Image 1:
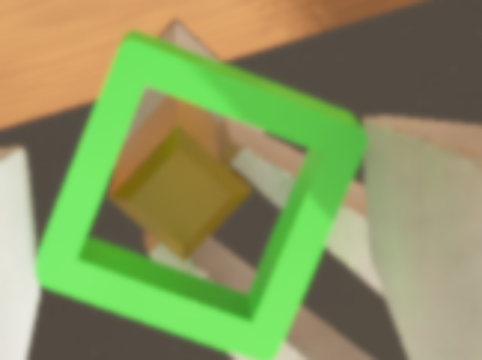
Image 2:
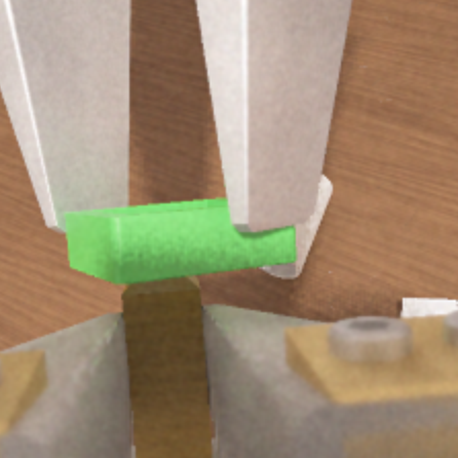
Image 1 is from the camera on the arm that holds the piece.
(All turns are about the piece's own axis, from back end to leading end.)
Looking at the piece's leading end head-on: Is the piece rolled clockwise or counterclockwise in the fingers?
Counterclockwise
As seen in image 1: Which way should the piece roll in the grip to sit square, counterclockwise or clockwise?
Counterclockwise
